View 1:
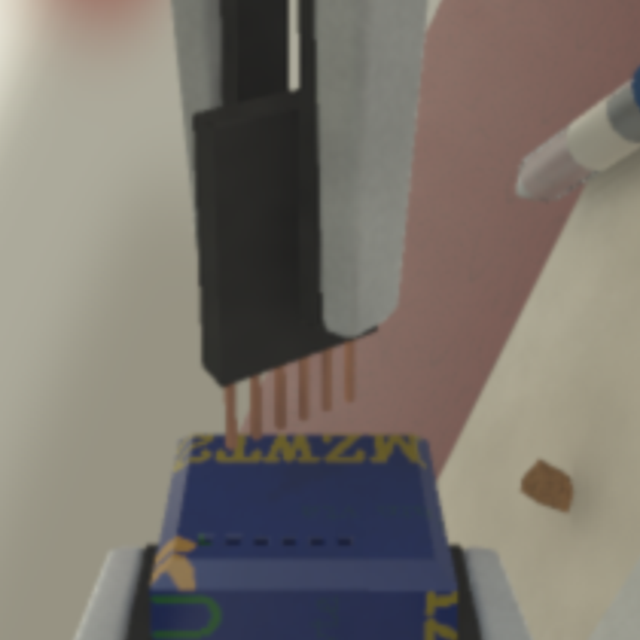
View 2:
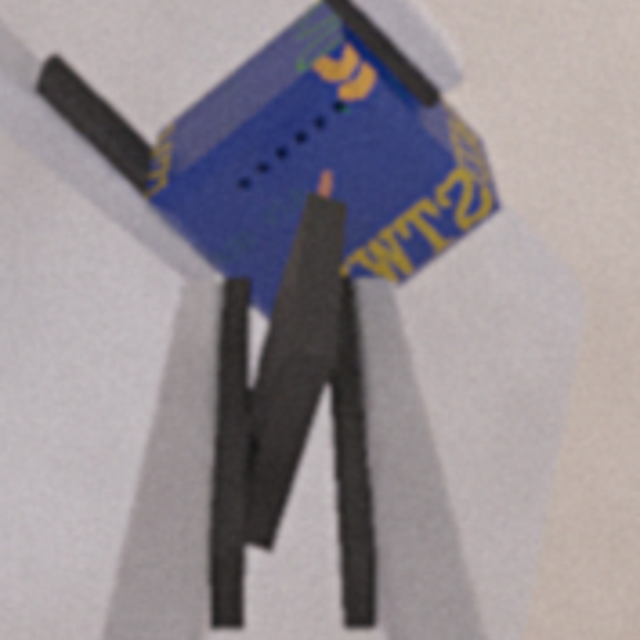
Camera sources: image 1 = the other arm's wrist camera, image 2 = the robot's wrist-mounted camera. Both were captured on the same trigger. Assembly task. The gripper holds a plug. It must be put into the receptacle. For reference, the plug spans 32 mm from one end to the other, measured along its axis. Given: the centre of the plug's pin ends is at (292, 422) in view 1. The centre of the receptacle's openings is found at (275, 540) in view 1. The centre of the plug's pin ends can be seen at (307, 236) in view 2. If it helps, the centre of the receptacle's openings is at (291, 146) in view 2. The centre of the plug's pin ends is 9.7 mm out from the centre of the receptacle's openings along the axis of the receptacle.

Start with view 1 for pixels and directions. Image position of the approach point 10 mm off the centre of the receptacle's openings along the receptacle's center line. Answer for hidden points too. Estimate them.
(274, 441)

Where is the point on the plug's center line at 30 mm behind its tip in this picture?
(290, 121)

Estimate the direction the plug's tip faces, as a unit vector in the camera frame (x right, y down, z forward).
[0.01, 0.93, 0.36]

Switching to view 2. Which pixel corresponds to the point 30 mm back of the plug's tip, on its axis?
(282, 434)

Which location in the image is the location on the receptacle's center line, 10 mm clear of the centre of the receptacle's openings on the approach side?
(293, 201)

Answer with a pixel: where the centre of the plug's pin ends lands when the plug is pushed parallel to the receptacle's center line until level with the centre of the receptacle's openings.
(305, 181)

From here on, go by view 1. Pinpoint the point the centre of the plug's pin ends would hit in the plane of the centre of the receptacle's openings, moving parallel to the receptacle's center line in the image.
(292, 515)

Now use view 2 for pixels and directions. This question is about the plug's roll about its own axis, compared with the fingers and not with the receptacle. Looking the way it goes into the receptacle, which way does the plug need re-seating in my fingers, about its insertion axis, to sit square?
Counterclockwise

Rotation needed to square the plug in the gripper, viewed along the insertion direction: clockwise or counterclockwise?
Counterclockwise

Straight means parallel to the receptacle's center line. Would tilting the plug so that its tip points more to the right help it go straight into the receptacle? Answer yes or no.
no

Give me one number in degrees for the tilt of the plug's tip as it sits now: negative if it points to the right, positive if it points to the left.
-5°

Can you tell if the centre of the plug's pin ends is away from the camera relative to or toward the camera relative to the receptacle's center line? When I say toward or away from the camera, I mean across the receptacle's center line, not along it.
Away

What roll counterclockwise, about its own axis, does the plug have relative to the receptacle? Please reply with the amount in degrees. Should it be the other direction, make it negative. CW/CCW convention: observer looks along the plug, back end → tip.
+32

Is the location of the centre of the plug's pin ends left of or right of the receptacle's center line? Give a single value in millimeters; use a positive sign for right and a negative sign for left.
+1.2

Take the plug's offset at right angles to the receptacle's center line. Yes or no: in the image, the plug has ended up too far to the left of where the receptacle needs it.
No

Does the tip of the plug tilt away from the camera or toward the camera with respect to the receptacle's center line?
Away

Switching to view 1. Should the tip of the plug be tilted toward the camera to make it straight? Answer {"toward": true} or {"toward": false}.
{"toward": true}

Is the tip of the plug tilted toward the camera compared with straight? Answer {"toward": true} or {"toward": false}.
{"toward": false}
